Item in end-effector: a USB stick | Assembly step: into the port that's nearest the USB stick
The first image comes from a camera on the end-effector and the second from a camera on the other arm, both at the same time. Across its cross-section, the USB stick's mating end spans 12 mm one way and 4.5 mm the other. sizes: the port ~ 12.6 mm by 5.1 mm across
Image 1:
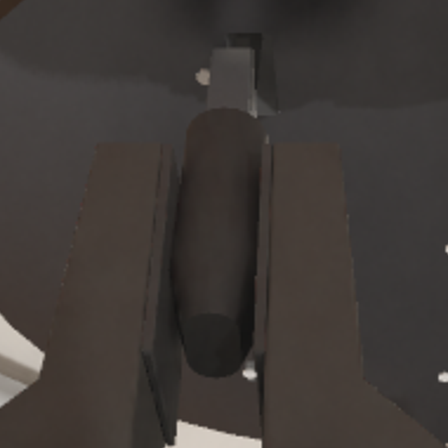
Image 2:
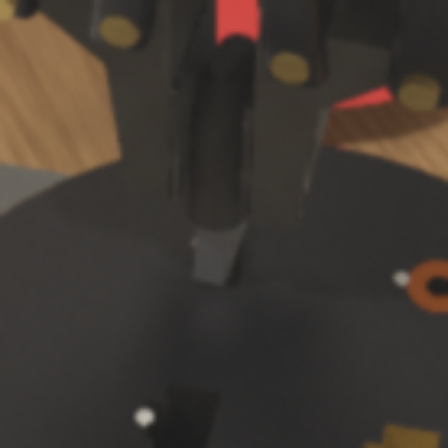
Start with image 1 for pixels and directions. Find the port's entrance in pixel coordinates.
(253, 76)
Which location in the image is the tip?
(235, 88)
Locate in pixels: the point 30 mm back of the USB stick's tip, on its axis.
(218, 288)
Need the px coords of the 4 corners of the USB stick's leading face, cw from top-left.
(212, 46), (253, 46), (257, 128), (219, 128)
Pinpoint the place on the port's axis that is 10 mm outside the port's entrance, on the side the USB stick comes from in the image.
(245, 139)
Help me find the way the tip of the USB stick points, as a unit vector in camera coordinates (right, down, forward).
[0.00, -0.70, 0.72]
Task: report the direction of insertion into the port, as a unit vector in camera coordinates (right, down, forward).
[0.04, -0.74, 0.67]
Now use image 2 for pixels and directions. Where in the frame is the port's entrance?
(235, 251)
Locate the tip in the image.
(219, 253)
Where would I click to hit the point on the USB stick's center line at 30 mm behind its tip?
(231, 97)
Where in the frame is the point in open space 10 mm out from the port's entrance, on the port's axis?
(235, 204)
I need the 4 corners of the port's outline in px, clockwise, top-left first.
(228, 215), (262, 221), (243, 288), (207, 281)
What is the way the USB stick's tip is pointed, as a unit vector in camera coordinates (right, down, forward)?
[-0.07, 0.74, 0.67]
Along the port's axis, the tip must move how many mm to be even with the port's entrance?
0.6 mm
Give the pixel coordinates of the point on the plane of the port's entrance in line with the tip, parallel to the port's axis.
(219, 256)
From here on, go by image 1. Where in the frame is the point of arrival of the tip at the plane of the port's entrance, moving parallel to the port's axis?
(236, 85)
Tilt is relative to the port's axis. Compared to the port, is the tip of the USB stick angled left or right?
Left.
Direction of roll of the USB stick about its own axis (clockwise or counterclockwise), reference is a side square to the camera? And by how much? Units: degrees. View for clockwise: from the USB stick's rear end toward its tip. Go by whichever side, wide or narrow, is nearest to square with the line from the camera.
counterclockwise, 7 degrees
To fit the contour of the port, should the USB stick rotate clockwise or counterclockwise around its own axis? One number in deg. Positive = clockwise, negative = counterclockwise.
-2
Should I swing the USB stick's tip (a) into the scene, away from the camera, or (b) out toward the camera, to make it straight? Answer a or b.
b
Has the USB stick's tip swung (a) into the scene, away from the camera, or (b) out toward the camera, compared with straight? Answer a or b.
a
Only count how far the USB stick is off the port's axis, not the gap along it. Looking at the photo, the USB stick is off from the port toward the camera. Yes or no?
No
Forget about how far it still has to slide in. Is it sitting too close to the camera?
No
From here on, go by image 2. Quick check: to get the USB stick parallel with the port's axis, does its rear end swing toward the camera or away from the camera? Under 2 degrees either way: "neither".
toward
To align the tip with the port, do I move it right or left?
right
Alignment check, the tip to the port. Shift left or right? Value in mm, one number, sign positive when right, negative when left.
2.3
